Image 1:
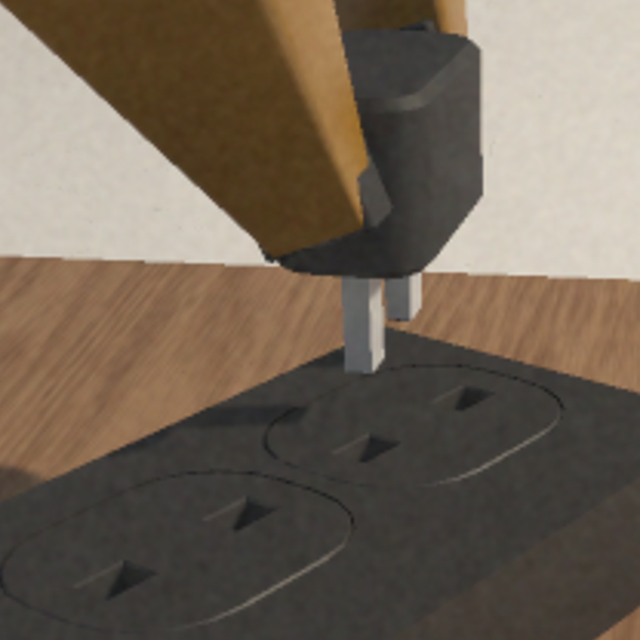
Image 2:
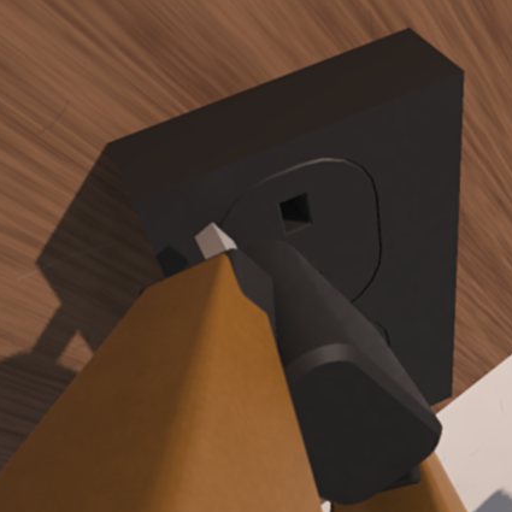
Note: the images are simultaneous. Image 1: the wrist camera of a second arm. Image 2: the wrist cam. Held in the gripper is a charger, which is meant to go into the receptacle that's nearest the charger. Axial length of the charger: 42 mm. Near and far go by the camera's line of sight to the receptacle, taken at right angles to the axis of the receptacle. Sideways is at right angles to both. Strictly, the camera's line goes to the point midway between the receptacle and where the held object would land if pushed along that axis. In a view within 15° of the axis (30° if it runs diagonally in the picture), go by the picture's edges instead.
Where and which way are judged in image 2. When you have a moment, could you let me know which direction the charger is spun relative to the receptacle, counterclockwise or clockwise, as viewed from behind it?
Counterclockwise
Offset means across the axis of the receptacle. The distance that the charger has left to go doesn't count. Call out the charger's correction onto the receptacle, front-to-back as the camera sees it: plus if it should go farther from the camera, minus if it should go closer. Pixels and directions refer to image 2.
+11.8 mm
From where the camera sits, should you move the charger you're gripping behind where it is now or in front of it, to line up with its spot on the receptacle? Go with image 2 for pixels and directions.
Behind
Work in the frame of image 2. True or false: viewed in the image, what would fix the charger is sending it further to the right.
True
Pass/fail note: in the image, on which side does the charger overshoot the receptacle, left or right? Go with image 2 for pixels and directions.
Left
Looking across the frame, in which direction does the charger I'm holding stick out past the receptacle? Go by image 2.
To the left.
